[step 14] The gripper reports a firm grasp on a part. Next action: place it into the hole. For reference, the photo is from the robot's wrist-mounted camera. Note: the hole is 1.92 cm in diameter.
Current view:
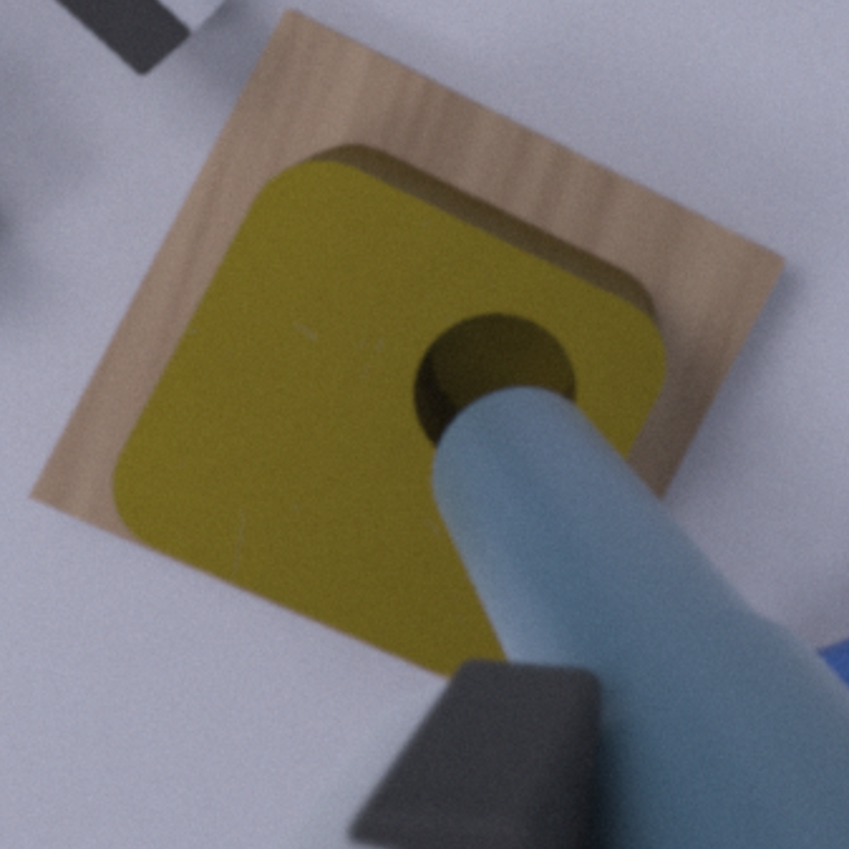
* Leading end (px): (518,470)
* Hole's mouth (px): (495,392)
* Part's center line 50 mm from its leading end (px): (655,680)
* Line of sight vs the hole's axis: 13°
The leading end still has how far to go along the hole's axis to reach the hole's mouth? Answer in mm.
Unclear when looking along the axis: roughly 32 to 53 mm. A side view would help.
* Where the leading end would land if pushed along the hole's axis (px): (532,376)
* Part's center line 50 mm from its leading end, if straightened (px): (486,671)
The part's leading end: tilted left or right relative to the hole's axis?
Left
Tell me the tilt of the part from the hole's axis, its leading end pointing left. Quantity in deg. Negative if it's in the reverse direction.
13
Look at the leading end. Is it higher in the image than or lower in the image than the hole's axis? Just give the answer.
Higher
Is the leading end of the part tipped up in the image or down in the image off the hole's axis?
Up
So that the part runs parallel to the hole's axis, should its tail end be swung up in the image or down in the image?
Up
